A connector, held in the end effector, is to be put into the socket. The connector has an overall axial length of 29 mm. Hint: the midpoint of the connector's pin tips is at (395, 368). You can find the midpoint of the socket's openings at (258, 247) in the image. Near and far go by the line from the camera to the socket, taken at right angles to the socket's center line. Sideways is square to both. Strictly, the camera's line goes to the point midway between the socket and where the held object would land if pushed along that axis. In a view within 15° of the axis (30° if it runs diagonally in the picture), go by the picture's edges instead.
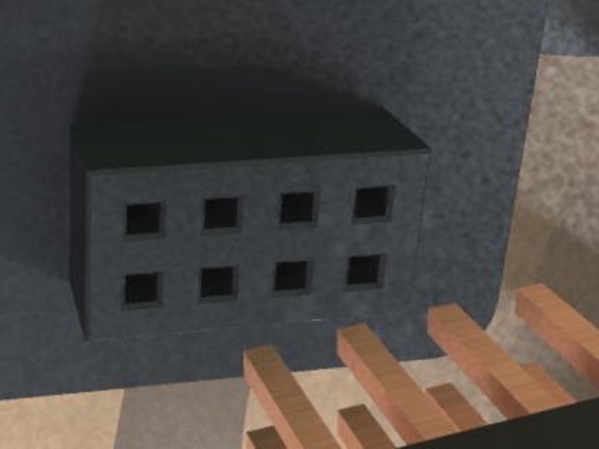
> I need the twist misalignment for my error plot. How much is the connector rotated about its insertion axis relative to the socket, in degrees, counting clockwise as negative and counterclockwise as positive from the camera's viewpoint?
5°
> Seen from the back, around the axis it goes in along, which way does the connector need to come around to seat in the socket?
Clockwise
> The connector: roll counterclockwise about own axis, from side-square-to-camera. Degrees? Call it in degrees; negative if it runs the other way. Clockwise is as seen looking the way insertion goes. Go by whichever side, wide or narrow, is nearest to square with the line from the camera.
-33
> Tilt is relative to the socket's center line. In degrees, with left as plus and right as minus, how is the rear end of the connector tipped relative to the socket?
-3°
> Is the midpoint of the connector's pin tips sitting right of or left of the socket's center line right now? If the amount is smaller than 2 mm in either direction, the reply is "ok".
Right
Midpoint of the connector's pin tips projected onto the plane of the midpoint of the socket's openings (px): (303, 240)
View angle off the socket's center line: 37 degrees
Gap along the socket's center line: 20.1 mm
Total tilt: 4 degrees
